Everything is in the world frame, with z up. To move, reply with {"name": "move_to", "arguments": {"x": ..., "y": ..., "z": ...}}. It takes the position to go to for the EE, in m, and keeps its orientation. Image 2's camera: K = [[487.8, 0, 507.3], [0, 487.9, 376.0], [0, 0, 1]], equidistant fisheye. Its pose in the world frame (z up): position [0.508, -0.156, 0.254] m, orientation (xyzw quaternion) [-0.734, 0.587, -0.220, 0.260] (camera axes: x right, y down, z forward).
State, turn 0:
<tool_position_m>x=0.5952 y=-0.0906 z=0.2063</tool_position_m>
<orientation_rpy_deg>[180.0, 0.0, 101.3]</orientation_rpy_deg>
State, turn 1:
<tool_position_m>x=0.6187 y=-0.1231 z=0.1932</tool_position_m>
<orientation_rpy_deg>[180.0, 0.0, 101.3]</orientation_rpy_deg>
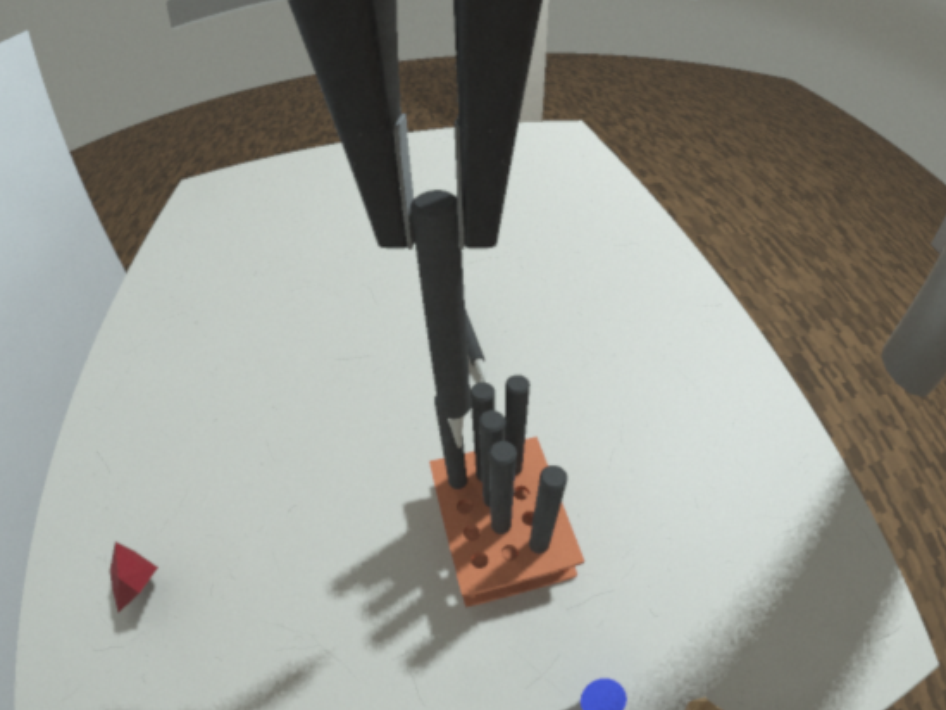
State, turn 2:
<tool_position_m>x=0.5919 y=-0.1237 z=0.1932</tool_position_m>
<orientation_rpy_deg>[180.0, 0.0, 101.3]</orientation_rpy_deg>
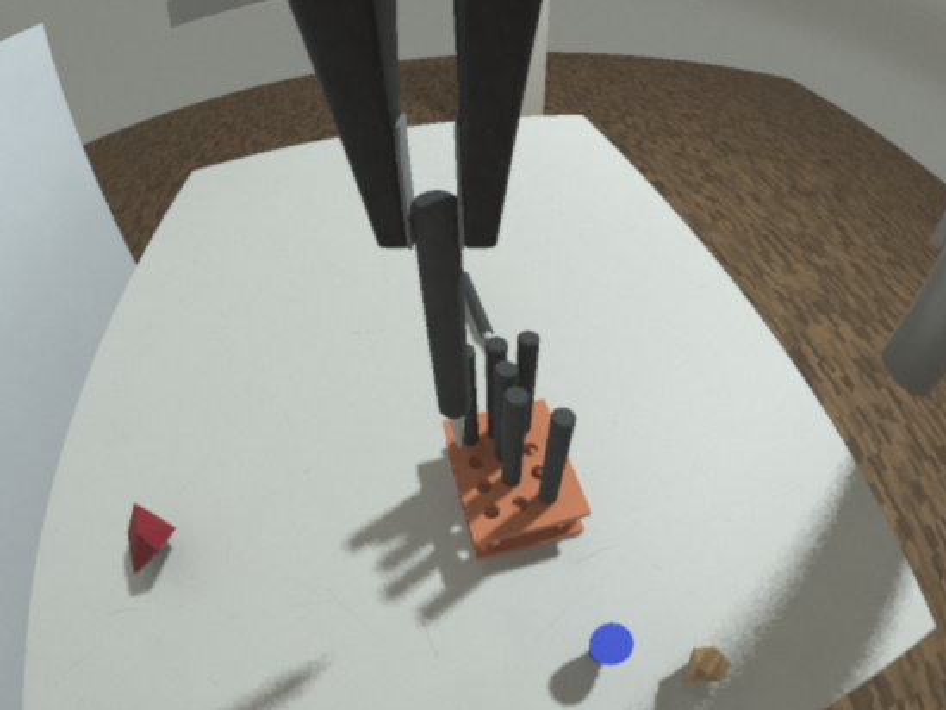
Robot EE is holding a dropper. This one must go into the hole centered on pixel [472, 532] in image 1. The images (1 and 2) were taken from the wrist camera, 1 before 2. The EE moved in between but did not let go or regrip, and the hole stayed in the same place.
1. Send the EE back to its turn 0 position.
{"name": "move_to", "arguments": {"x": 0.5952, "y": -0.0906, "z": 0.2063}}
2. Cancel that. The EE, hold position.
{"name": "move_to", "arguments": {"x": 0.5919, "y": -0.1237, "z": 0.1932}}
